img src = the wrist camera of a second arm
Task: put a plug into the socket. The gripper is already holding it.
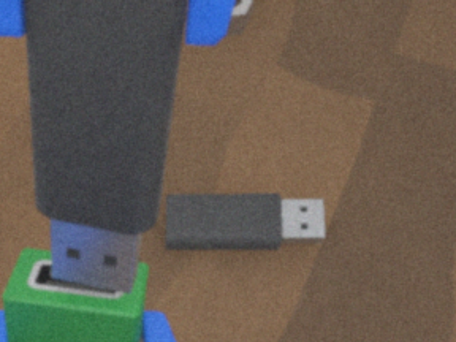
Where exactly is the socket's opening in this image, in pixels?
[77, 279]
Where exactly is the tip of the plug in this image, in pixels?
[94, 276]
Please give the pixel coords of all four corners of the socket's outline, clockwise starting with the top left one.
[41, 263], [121, 274], [116, 294], [33, 284]
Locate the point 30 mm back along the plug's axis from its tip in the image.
[102, 75]
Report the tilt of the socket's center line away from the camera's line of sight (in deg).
52 degrees
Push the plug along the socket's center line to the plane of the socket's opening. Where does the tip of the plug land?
[94, 290]
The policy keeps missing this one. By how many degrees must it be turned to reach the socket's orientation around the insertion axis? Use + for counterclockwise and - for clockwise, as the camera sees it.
5°
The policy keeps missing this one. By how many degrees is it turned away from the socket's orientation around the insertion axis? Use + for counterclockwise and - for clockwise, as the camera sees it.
-5°
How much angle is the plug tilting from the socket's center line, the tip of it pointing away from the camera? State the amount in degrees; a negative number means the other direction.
6
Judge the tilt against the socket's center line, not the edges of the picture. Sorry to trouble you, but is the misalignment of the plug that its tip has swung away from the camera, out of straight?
Yes
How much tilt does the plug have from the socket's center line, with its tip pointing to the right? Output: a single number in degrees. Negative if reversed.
0
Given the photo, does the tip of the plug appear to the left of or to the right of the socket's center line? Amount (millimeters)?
right, 2.5 mm
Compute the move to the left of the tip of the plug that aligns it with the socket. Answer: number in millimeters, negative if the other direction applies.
2.5
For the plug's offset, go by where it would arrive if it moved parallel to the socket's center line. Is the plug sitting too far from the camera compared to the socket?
No
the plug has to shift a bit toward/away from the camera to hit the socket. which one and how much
away, 2.7 mm
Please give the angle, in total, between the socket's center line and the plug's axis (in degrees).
6 degrees
